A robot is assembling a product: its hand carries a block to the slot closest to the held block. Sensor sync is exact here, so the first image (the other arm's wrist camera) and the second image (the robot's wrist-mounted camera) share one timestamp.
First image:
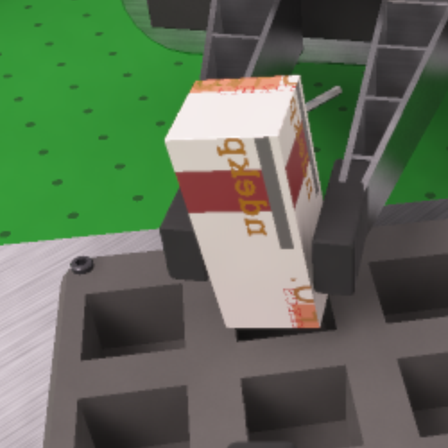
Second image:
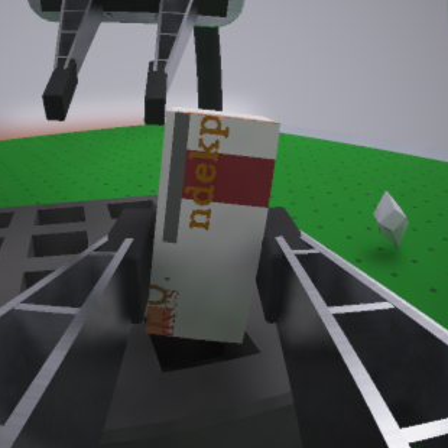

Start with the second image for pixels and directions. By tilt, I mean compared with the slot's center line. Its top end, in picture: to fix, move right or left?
left

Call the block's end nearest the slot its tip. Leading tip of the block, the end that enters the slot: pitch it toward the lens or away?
Away

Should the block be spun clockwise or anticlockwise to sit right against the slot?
anticlockwise

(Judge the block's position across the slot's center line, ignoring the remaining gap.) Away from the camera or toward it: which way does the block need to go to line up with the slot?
toward

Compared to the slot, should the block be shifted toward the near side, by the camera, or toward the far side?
Toward the near side, 2.4 mm.

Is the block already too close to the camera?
No

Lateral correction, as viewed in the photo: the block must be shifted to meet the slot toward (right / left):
Right

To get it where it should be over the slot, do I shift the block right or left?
right

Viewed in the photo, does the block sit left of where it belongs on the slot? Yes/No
Yes
